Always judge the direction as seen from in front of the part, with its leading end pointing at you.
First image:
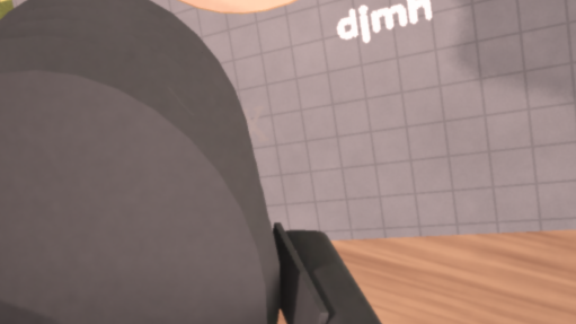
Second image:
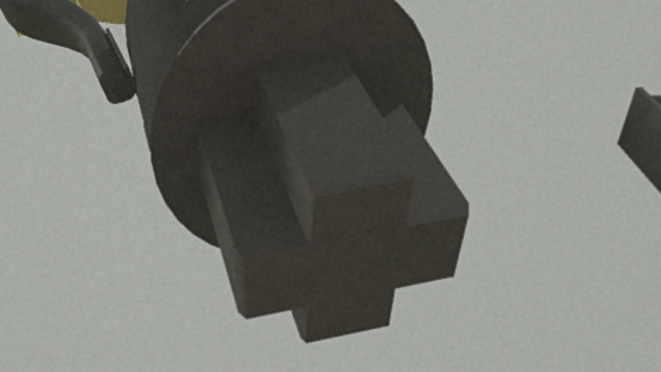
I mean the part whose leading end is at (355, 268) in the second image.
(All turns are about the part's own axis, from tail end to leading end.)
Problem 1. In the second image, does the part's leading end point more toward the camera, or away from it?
toward
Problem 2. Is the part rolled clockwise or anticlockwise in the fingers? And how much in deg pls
clockwise, 13°
